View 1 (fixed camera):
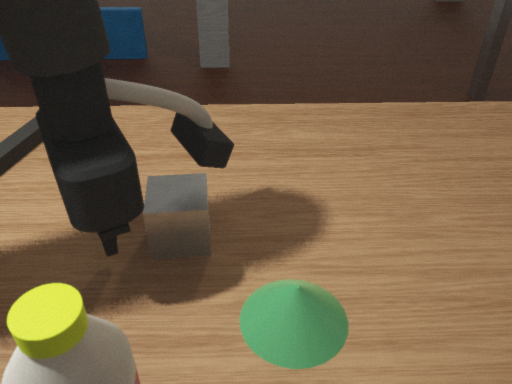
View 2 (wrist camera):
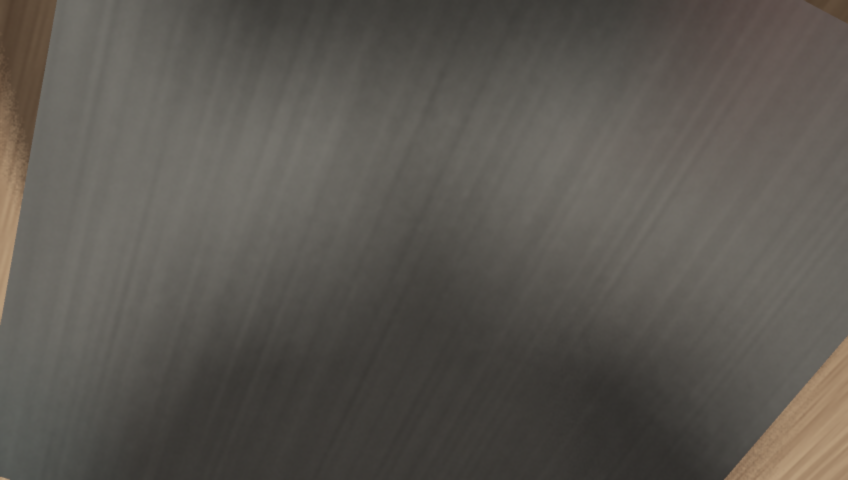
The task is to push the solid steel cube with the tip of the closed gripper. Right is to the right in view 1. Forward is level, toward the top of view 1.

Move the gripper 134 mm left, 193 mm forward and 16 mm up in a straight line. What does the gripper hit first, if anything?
Nothing
